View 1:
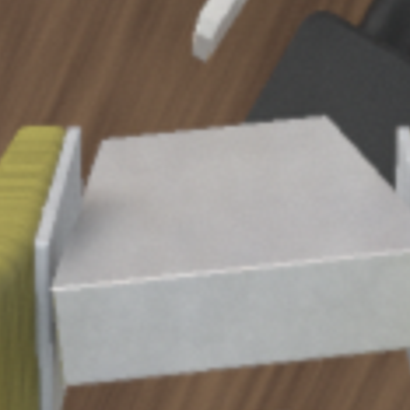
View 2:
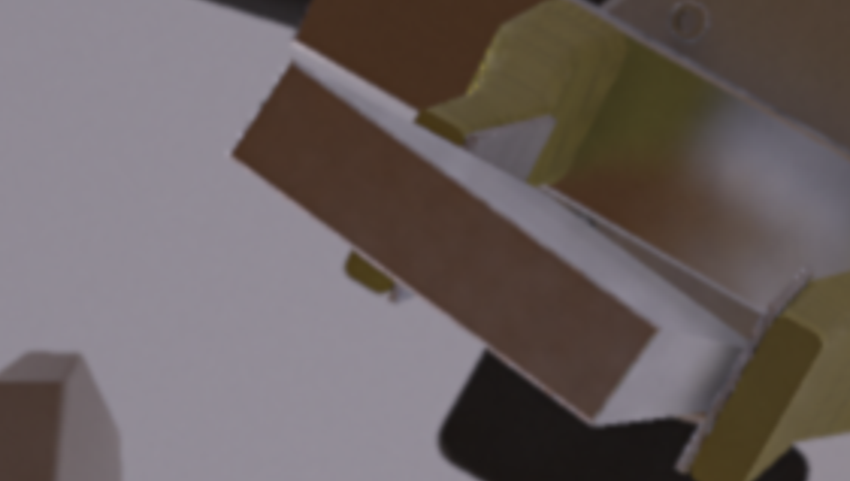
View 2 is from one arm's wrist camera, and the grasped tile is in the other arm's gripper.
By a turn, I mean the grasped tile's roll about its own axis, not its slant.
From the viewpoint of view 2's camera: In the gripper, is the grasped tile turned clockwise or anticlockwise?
Clockwise

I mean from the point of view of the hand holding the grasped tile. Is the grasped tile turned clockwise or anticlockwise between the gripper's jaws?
Anticlockwise

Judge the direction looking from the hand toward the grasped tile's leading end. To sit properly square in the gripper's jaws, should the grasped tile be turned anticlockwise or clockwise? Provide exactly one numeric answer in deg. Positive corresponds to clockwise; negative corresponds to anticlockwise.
6

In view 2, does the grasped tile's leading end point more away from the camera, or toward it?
Toward

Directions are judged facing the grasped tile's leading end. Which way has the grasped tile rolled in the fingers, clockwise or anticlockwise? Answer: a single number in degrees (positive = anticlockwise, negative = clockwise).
-6
